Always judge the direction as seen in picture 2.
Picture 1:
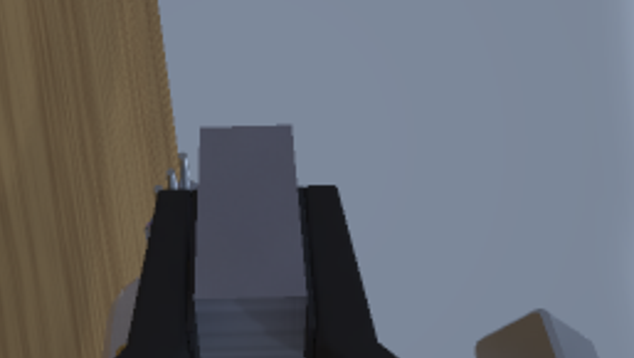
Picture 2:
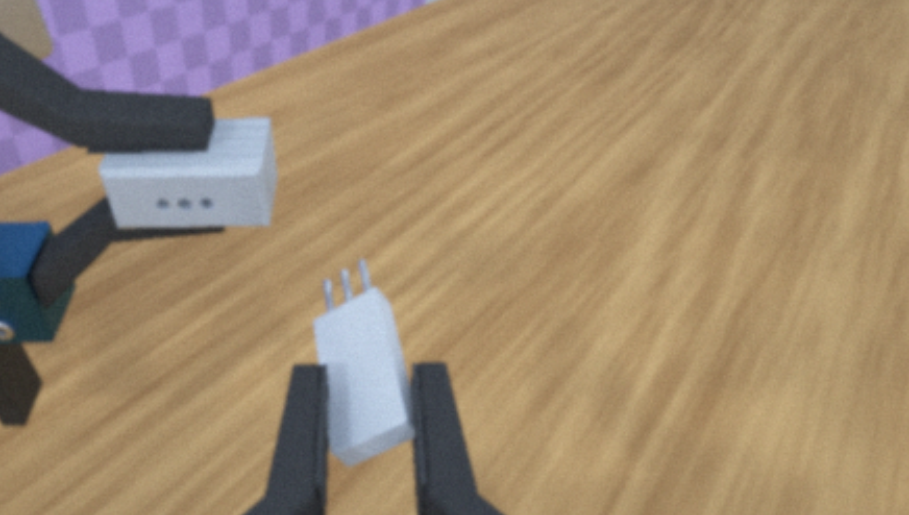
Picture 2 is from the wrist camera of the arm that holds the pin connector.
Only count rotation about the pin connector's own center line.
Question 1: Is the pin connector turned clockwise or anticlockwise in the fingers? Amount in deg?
29.5° anticlockwise
